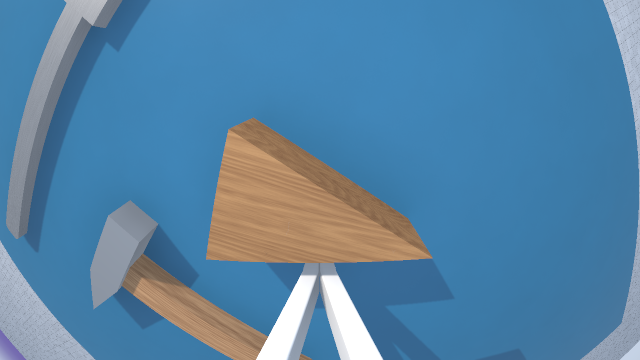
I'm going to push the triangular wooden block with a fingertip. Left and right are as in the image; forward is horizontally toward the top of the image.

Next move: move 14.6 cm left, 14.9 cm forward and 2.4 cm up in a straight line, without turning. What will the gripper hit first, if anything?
The triangular wooden block
